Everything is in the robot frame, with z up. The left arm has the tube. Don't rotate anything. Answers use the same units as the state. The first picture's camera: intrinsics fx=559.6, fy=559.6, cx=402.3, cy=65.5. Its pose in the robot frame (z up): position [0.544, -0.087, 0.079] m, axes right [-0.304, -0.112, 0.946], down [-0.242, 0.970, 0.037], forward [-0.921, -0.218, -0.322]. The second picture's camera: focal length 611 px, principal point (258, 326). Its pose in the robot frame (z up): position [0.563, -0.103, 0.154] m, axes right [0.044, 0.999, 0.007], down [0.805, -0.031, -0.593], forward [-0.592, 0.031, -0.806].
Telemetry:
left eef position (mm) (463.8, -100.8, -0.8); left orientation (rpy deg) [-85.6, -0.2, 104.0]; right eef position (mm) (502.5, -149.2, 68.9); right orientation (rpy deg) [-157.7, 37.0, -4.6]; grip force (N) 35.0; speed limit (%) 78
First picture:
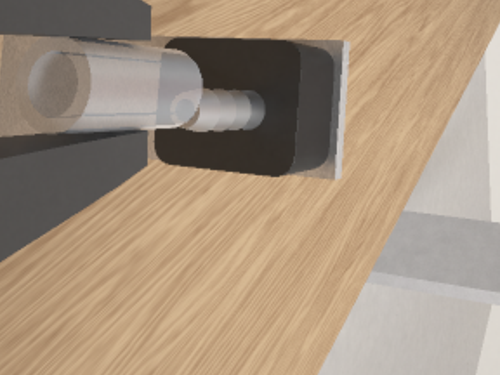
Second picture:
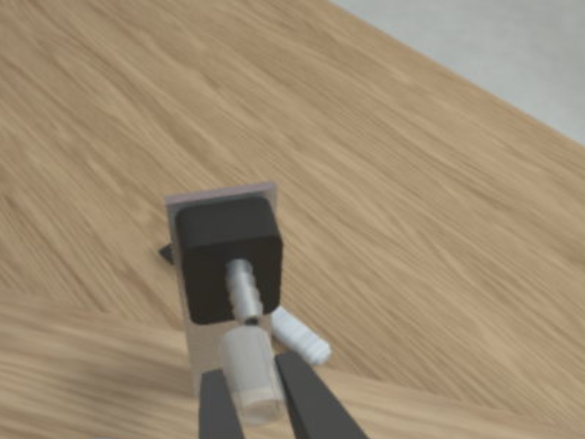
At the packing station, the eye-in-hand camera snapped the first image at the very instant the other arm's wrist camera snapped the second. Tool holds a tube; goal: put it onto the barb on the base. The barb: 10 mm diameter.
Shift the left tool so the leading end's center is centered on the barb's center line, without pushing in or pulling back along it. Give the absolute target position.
(463.0, -96.3, -4.2)
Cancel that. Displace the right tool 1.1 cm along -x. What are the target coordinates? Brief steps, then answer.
Now at (502.5, -149.2, 68.9)
Move by (-11.0, 0.0, 0.0)
x: 502.5 - 11.0 = 491.5
y: -149.2 + 0.0 = -149.2
z: 68.9 + 0.0 = 68.9
So: (491.5, -149.2, 68.9)
